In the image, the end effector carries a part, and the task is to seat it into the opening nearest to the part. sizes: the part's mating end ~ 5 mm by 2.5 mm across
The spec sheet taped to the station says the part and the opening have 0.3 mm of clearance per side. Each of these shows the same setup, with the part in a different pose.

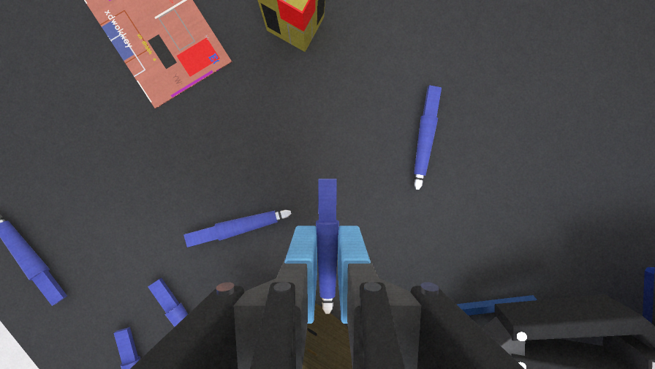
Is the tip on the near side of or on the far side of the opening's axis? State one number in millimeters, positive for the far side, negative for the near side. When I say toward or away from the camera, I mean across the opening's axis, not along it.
-5.2
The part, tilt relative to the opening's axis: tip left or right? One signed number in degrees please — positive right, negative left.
28
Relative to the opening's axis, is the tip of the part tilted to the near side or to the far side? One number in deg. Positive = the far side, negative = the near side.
21
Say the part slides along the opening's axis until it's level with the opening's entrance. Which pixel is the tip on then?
(311, 337)

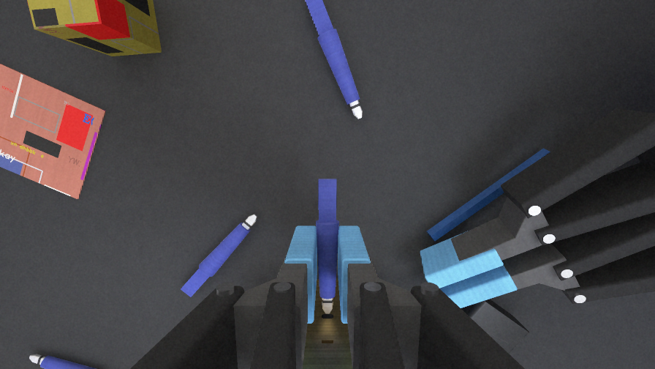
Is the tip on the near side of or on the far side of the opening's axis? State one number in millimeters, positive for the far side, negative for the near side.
0.0
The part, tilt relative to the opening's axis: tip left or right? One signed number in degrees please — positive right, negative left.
0
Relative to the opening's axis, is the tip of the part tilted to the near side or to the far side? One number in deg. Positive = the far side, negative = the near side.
0
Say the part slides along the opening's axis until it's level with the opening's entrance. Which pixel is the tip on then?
(327, 316)

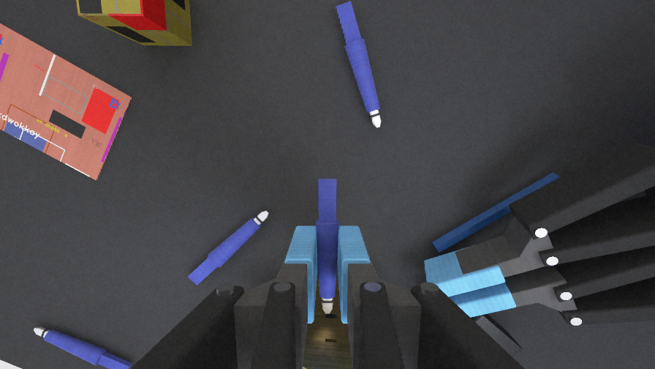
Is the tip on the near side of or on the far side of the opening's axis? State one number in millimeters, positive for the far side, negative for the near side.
-4.1
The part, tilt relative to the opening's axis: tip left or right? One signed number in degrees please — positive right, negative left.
5
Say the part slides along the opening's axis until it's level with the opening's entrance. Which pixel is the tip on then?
(326, 321)

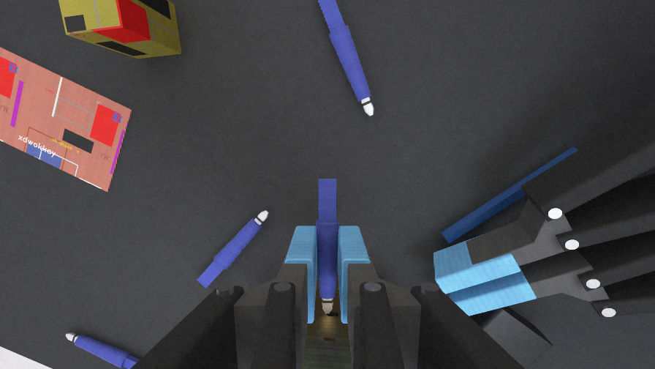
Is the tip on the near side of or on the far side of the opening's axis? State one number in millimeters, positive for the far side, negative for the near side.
0.4
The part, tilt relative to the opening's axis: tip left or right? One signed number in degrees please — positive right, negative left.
0
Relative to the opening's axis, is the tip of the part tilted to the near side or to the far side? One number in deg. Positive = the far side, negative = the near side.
0
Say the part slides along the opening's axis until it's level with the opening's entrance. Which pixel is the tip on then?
(327, 313)

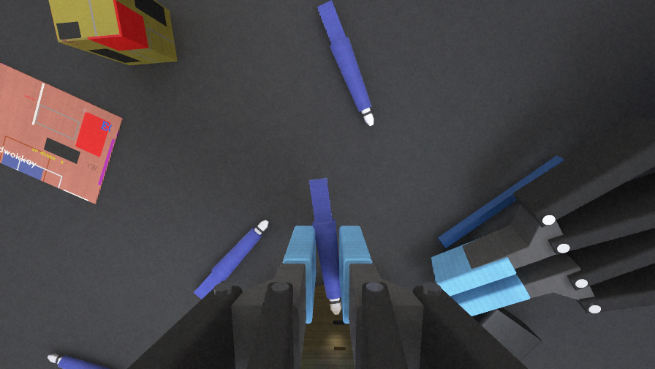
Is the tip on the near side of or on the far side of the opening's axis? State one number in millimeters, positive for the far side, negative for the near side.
-1.8
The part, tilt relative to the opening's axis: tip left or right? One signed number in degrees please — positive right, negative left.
8
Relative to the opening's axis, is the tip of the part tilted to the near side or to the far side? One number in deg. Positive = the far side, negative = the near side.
-2
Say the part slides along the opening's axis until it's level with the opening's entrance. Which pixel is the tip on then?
(336, 324)

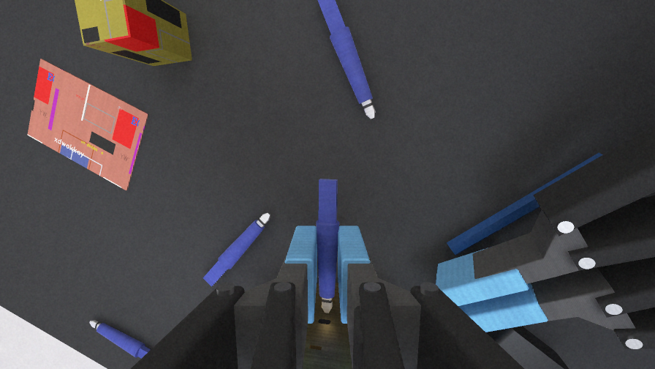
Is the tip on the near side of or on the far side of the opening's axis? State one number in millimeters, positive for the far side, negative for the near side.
4.6
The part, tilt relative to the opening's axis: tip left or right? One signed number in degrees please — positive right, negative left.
0
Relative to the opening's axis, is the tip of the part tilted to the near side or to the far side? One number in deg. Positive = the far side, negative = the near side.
2
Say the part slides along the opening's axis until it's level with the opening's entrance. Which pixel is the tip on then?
(326, 315)

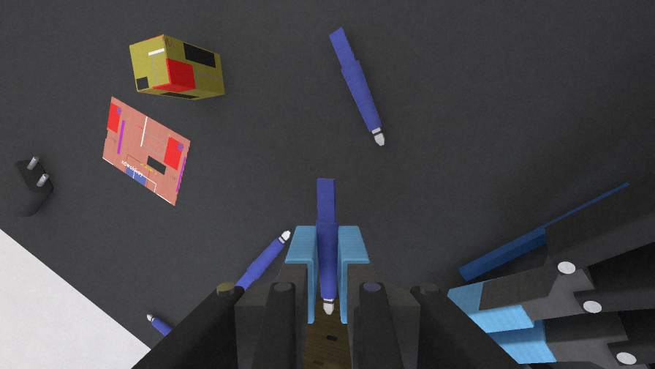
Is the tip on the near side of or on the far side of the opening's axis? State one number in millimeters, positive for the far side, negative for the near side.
-3.8
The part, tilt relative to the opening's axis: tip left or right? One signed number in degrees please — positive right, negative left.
0
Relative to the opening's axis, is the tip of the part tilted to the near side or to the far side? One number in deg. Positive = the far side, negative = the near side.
0
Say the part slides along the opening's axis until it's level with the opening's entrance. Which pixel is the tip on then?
(329, 343)

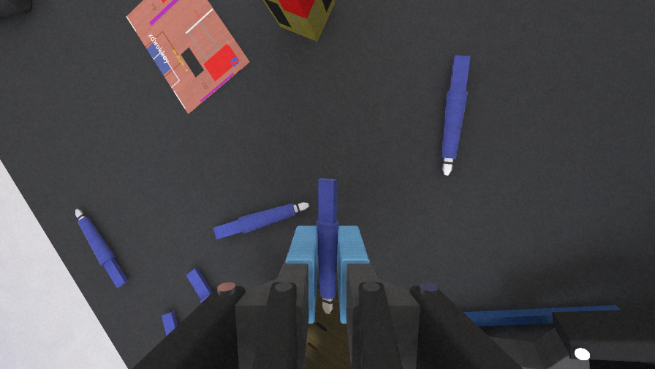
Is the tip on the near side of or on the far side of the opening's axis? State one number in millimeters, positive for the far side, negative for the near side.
1.9
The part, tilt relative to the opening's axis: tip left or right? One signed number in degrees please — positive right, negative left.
27
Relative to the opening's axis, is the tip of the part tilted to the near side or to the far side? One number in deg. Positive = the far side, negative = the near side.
14
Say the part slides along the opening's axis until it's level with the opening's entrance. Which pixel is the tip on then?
(321, 323)
